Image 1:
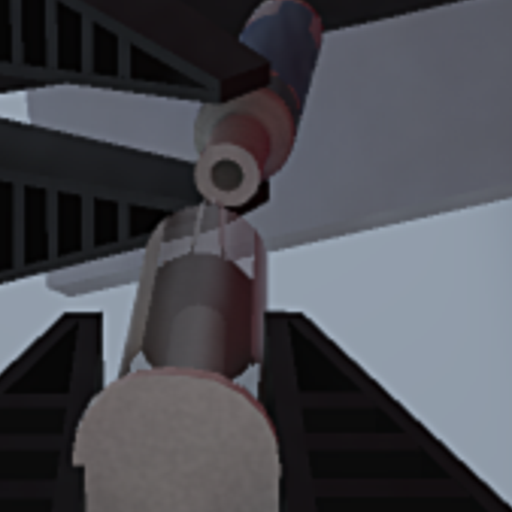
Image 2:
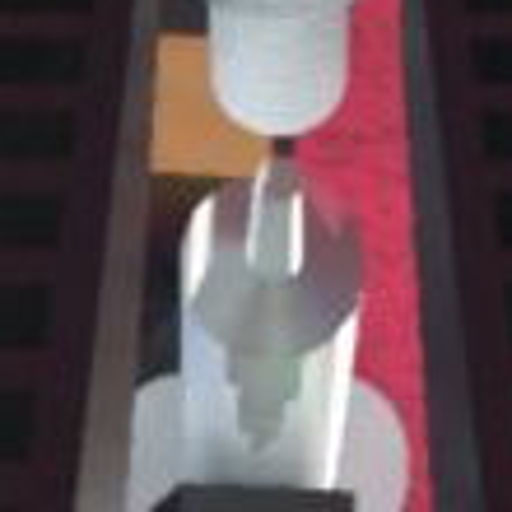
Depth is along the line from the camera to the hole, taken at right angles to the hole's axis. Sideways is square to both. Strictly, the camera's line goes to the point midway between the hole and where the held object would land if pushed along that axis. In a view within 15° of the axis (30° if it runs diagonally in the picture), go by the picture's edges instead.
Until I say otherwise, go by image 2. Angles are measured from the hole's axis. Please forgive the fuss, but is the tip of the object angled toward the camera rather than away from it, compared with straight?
Yes
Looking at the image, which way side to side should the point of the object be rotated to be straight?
Left
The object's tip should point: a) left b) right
a
